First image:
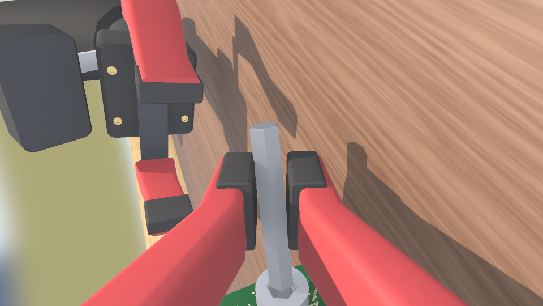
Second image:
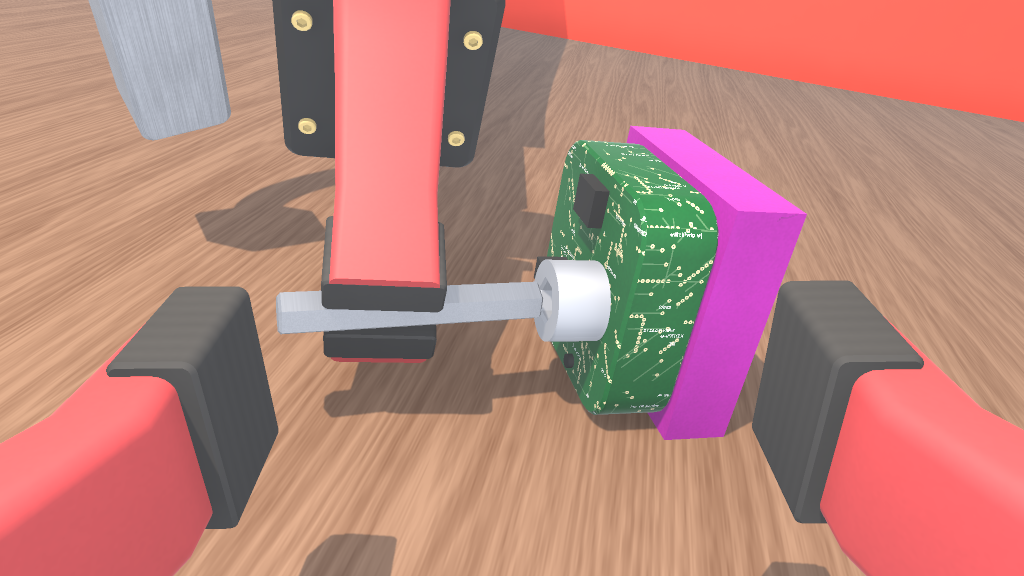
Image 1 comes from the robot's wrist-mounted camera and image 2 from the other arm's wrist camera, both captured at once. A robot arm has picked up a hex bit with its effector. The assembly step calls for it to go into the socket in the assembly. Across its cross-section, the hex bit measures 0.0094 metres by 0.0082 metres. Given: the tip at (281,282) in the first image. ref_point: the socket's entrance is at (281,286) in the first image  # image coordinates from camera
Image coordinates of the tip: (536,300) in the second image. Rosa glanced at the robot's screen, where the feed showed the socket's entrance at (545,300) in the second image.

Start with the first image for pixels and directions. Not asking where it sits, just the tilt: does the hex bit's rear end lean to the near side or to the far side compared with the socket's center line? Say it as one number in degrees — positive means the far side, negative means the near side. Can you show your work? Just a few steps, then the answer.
If it were straight, the hex bit would be seen about 40° from end-on
It's seen about 46° from end-on
Its rear end leans 46 - 40 = 6° to the far side, so its tip points to the near side
Answer: +6
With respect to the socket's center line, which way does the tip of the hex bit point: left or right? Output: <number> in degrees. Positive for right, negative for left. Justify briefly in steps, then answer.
Tip at (281,282)
50 mm back along its center line: (266,148)
If it were straight, that would be at (276,154)
The difference has a component of 10.5 px left
At about 3.48 px/mm, that's 10.5 / 3.48 = 3.0 mm
Its rear end leans asin(3.0 / 50) = 3° that way, so its tip points right
Answer: +3
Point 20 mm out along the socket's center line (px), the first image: (280,243)
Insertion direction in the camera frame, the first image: [0.04, 0.90, 0.42]
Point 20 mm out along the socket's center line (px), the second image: (460,300)
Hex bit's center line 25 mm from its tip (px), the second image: (431,305)
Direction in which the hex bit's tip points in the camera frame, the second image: [0.93, -0.04, 0.38]
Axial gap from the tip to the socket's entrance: 2.2 mm
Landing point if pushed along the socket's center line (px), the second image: (545,300)
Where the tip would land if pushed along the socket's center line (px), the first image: (281,286)
